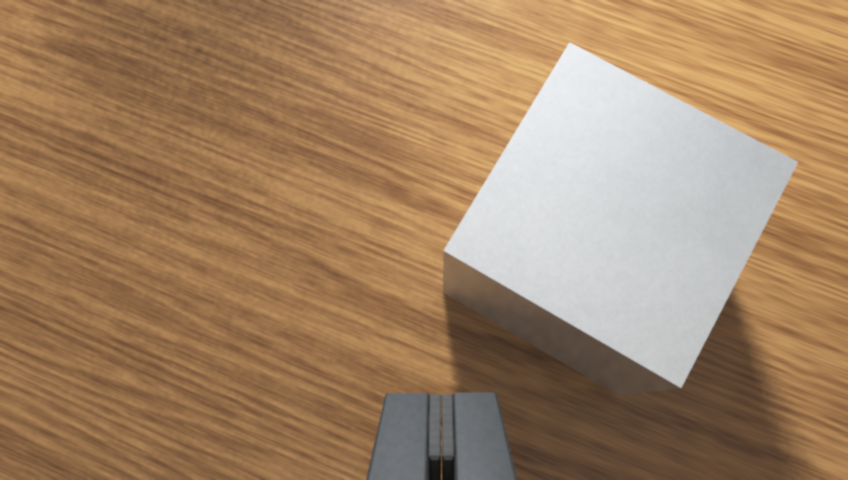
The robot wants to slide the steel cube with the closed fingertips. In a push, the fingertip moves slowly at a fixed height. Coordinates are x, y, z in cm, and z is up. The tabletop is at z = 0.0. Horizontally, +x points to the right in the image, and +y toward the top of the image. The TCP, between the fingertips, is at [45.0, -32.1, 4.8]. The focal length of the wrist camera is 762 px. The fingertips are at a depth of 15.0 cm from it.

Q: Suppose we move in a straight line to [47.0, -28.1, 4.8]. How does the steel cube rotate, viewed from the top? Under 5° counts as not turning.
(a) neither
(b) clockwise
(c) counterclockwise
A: b

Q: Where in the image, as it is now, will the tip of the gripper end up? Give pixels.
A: [539, 242]

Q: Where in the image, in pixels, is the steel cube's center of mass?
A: [596, 236]
